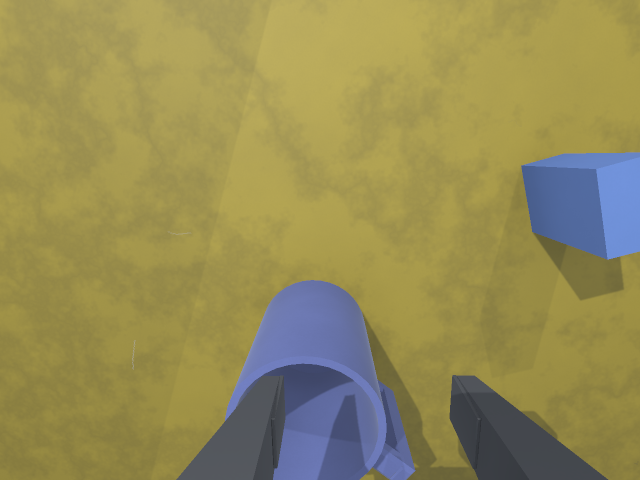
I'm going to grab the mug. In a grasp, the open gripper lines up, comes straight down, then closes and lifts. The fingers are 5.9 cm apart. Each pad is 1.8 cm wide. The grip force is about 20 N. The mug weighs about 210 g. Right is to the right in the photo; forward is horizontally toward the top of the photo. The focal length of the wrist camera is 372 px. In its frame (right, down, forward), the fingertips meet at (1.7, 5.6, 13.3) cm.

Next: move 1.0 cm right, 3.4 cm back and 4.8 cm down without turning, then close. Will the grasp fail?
No
